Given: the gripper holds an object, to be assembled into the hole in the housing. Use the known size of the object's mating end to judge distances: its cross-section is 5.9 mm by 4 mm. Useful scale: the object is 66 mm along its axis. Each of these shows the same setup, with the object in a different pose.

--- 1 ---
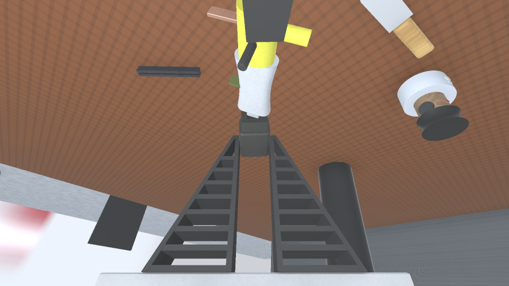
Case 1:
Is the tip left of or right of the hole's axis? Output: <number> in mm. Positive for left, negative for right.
0
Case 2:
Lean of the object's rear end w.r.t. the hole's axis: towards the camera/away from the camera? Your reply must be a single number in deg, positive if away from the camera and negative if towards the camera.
-17
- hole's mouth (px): (254, 115)
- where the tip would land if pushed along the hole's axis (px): (253, 115)

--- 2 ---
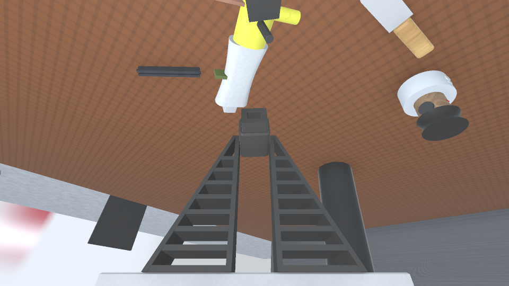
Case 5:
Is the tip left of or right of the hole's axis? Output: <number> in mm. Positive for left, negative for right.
12
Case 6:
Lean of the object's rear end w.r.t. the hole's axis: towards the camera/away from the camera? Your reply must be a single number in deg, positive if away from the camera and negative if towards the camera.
-4
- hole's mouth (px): (254, 115)
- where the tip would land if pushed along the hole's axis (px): (229, 111)

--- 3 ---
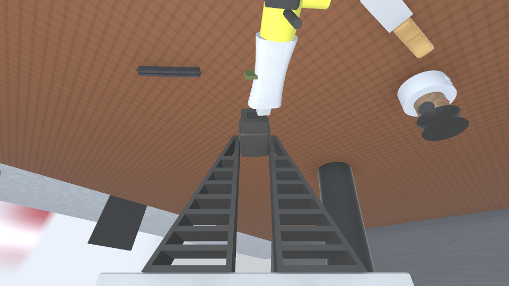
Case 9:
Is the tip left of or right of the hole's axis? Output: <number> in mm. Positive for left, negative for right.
-4
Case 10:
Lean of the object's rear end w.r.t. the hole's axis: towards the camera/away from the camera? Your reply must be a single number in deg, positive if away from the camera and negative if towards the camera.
1
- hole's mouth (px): (254, 115)
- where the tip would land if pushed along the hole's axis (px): (262, 117)

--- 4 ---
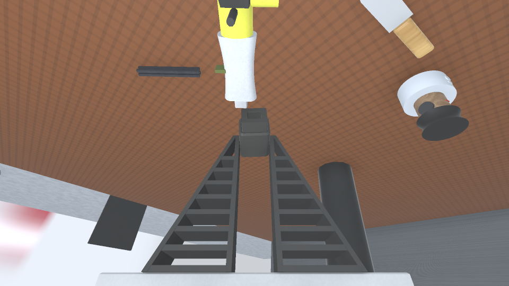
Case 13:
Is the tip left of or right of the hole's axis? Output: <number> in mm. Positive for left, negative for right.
6
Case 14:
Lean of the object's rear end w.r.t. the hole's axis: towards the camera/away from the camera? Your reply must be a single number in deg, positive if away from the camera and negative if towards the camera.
0
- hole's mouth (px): (254, 115)
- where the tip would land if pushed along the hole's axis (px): (241, 105)

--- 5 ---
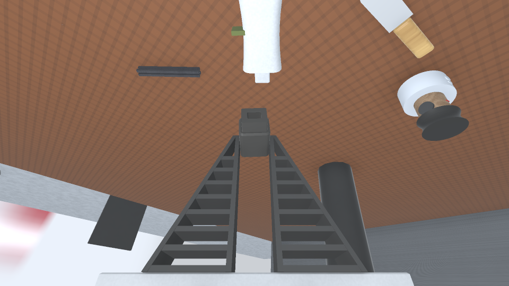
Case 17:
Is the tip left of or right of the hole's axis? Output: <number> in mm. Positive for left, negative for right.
-3
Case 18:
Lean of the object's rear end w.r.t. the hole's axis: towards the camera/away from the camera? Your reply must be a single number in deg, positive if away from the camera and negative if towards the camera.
1
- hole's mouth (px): (254, 115)
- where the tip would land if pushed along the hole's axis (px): (261, 115)

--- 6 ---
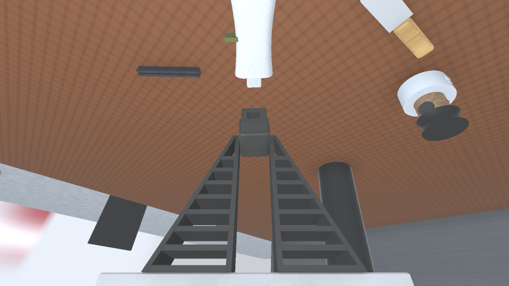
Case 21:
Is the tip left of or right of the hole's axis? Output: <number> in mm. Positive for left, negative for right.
0
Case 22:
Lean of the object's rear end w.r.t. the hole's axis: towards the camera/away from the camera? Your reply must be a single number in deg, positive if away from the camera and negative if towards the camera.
0
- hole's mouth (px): (254, 115)
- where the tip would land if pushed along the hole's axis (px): (254, 115)

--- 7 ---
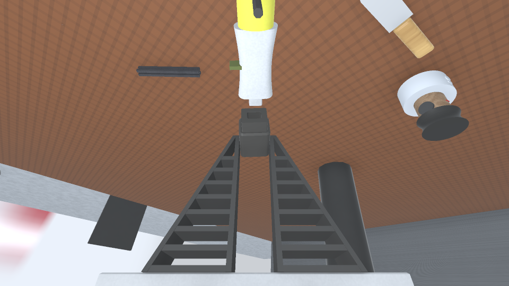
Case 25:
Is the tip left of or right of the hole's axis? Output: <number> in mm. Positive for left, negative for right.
-1
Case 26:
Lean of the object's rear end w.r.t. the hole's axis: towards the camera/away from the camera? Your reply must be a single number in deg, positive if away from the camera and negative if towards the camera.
-3
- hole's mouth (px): (254, 115)
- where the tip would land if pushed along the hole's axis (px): (255, 112)

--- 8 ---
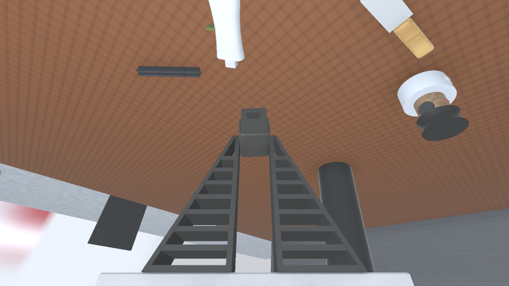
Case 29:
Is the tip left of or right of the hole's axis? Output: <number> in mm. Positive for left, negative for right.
10
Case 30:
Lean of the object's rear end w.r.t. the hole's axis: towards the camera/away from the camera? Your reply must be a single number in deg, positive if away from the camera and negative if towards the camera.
-2
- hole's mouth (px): (254, 115)
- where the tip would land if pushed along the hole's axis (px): (232, 78)
